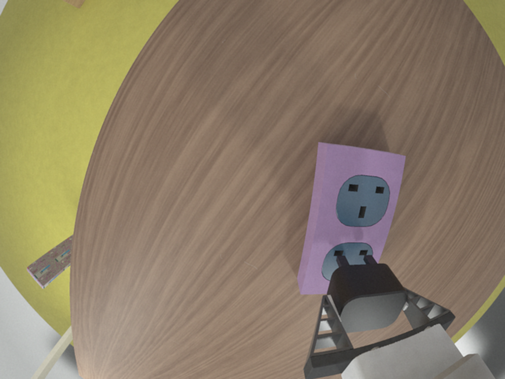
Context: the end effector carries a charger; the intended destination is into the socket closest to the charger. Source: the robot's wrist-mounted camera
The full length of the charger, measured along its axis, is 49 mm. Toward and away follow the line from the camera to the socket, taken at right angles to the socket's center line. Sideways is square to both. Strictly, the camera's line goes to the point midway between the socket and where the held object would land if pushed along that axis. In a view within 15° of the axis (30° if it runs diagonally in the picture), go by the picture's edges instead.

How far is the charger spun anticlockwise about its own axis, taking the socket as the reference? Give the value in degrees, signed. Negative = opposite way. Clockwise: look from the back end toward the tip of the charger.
3

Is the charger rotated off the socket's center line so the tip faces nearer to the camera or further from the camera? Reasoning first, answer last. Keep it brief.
If it were straight, the charger would be seen about 45° from end-on
It's seen about 41° from end-on
Its back end leans 45 - 41 = 4° nearer to the camera, so its tip points further from the camera
So: Further

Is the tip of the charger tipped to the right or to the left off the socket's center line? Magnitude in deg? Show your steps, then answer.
Tip at (351, 267)
30 mm back along its center line: (363, 293)
If it were straight, that would be at (366, 294)
The difference has a component of 2.2 px to the left
At about 1.56 px/mm, that's 2.2 / 1.56 = 1.4 mm
Its back end leans asin(1.4 / 30) = 3° that way, so its tip points to the right
So: 3 deg right
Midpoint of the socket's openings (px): (348, 263)
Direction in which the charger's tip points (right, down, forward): [0.12, -0.24, 0.96]
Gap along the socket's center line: 7.8 mm
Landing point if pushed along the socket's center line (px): (347, 262)
